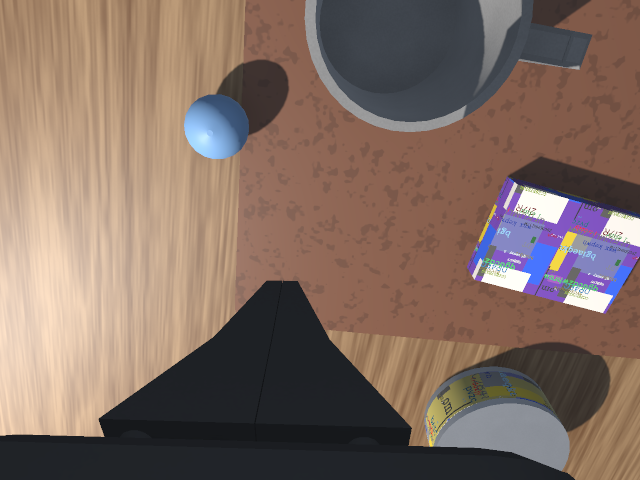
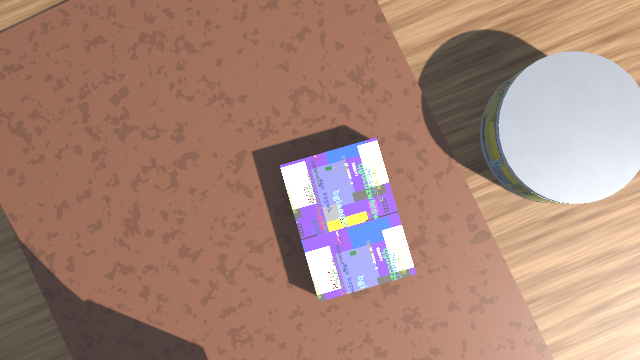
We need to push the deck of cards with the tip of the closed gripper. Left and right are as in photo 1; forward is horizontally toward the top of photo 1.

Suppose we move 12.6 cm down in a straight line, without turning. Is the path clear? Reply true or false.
true
